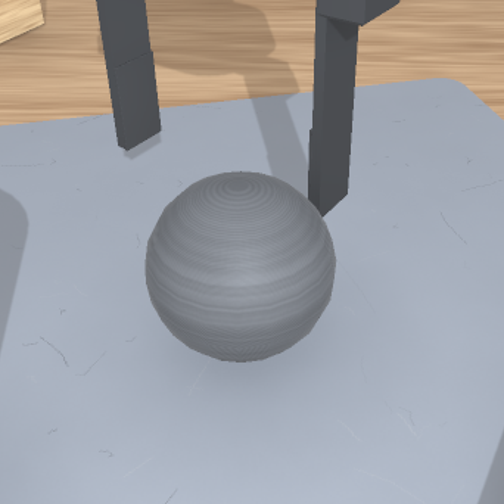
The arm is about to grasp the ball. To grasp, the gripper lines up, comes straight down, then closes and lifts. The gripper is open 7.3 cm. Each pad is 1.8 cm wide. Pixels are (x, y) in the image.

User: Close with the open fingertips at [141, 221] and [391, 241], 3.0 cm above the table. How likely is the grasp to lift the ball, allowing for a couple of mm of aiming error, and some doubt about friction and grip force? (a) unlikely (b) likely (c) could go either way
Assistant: b
